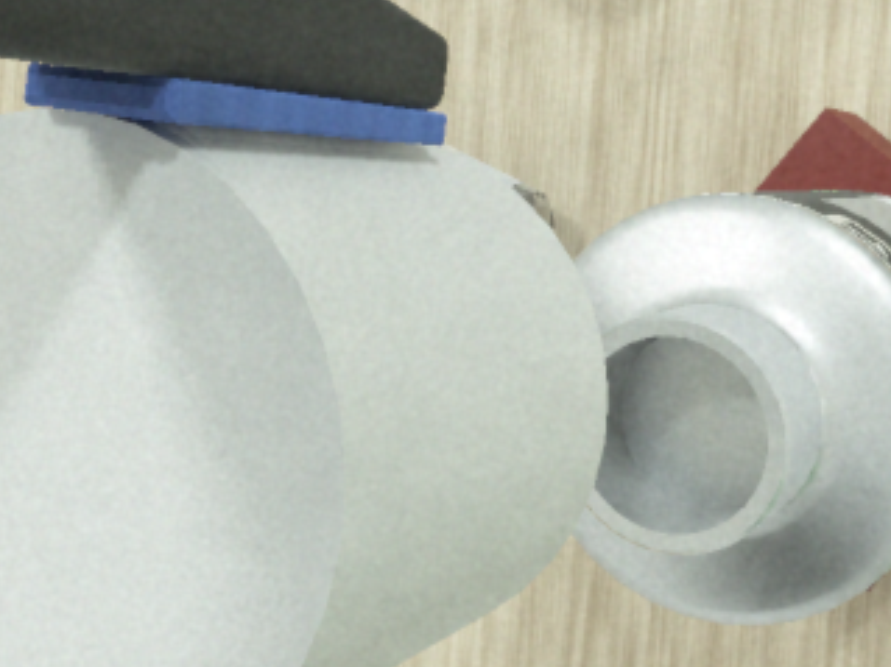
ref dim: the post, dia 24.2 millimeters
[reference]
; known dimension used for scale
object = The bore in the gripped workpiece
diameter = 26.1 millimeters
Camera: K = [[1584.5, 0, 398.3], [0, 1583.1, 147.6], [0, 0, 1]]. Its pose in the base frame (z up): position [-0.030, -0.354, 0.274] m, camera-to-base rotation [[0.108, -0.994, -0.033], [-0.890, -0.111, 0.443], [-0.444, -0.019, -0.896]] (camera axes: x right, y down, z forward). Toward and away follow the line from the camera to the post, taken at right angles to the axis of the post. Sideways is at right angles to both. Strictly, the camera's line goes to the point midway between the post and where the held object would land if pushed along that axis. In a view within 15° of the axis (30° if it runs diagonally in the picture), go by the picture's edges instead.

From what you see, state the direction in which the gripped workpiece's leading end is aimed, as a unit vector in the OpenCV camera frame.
[0.45, 0.04, 0.89]

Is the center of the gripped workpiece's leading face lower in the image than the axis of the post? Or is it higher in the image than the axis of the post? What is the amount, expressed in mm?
Higher, 11 mm

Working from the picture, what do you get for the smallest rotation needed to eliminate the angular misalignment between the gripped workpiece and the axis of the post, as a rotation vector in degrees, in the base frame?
[0, -1, 0]

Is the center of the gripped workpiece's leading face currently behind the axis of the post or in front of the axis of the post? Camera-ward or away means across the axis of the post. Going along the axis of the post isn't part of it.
In front

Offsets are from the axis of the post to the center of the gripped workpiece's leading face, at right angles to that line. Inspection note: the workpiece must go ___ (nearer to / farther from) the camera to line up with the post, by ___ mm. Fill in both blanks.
Farther from, 7 mm

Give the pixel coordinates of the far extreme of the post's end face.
(569, 470)

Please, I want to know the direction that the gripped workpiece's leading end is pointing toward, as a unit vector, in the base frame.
[-0.02, -0.01, -1.00]

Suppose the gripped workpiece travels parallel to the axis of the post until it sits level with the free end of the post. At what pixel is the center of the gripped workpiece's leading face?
(685, 305)

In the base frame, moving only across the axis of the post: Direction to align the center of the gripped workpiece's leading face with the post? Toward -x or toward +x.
-x

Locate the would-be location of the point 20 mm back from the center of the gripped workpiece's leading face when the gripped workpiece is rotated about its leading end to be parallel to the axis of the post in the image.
(193, 429)

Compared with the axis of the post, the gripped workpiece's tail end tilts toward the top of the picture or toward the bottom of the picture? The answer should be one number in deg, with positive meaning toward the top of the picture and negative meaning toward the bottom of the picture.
1

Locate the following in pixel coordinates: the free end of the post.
(669, 435)

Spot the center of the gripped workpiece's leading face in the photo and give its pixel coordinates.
(374, 383)

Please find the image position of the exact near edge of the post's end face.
(776, 397)

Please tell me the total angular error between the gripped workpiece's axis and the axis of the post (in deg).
1°
